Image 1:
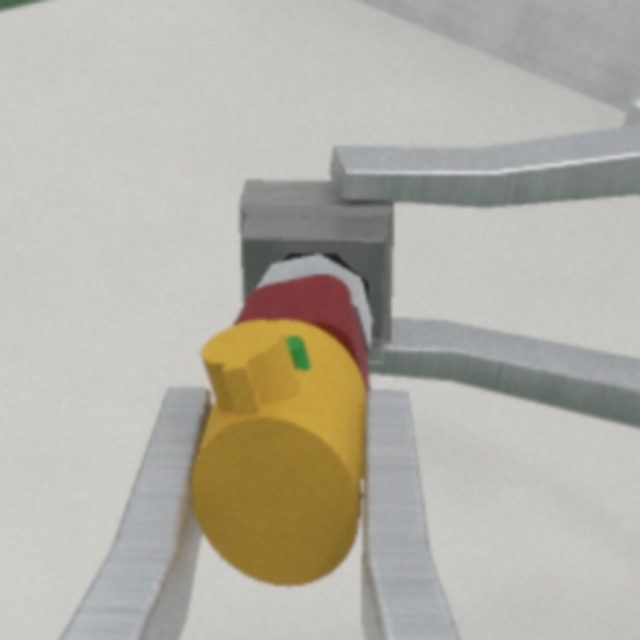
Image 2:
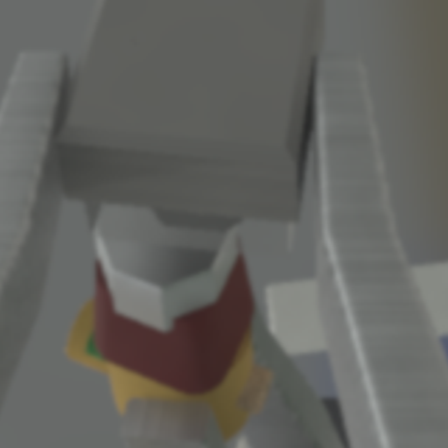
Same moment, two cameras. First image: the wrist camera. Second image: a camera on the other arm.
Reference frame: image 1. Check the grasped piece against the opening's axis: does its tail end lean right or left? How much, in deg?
Left, 2°

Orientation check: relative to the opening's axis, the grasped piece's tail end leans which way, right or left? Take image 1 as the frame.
Left

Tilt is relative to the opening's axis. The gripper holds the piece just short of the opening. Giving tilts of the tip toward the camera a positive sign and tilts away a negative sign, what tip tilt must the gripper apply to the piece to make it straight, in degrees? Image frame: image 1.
+2°

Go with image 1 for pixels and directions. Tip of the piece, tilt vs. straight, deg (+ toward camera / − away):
-2°

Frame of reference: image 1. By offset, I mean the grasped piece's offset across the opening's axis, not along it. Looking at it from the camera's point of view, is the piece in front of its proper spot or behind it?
front

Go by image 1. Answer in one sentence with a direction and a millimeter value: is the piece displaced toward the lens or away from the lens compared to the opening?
It is displaced 7.0 mm toward the lens.

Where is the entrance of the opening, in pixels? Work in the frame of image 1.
(314, 302)

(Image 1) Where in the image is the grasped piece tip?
(310, 308)

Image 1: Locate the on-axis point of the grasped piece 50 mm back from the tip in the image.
(278, 489)

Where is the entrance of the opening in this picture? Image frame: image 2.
(207, 165)

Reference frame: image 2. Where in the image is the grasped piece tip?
(164, 224)

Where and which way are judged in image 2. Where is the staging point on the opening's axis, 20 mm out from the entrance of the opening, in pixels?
(216, 246)

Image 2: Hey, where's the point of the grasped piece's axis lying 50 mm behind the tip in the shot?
(181, 380)

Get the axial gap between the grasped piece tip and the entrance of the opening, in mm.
15.1 mm

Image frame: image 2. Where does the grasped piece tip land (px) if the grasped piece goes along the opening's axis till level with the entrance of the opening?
(154, 161)

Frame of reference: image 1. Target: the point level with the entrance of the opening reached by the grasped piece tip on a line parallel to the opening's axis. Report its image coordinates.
(315, 266)
